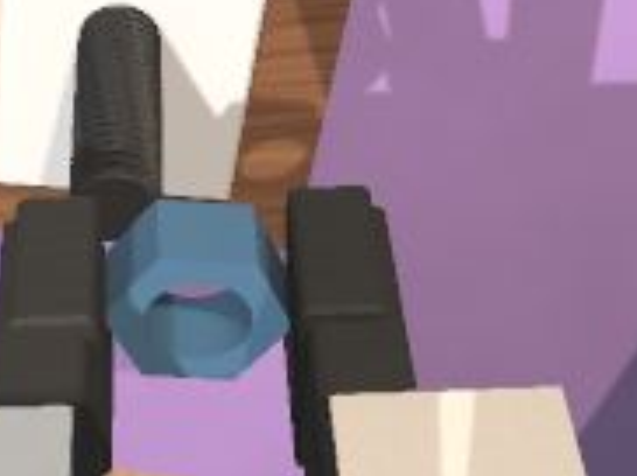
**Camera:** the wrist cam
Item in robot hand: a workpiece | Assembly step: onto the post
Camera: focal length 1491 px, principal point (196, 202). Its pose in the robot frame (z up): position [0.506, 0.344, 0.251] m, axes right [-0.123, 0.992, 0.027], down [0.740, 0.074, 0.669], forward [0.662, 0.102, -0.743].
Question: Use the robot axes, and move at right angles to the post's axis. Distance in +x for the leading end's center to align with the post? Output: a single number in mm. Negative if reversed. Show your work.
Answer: Move right ≈ -7.9 mm, along [-0.11, 0.99, 0.00]
Move away from the camera ≈ -0.1 mm, along [0.99, 0.11, 0.00]
x: -7.9 × -0.11 + -0.1 × 0.99 = 0.8 mm
=> 0.8
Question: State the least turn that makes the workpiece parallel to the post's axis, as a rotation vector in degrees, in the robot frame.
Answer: [0, 0, 0]
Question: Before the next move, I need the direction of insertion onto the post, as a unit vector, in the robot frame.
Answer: [0.00, 0.00, -1.00]
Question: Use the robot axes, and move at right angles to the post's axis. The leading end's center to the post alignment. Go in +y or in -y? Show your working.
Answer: Move right ≈ -7.9 mm, along [-0.11, 0.99, 0.00]
Move away from the camera ≈ -0.1 mm, along [0.99, 0.11, 0.00]
y: -7.9 × 0.99 + -0.1 × 0.11 = -7.8 mm
=> -y
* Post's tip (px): (116, 210)
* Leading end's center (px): (194, 260)
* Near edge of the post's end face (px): (114, 175)
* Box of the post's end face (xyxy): [69, 175, 162, 243]
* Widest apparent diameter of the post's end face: 93 px
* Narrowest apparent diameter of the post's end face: 68 px
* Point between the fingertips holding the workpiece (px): (196, 273)
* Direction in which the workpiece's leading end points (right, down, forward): [-0.03, -0.67, 0.74]
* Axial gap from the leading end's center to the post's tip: 7.4 mm
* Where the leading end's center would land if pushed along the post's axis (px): (192, 210)
